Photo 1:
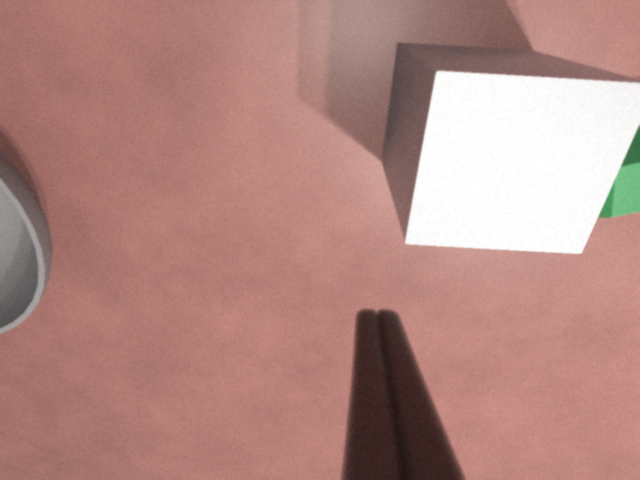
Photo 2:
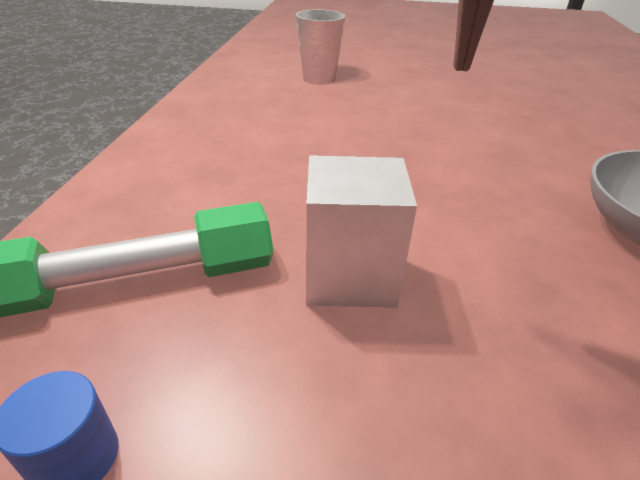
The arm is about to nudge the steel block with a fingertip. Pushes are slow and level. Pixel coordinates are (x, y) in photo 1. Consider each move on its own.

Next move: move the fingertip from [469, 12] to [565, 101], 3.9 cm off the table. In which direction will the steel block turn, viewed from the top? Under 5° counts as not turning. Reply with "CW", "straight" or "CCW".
CW

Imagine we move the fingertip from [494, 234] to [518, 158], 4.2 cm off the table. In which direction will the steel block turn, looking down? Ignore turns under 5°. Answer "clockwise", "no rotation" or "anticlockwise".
anticlockwise

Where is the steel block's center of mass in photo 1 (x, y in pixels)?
[477, 134]
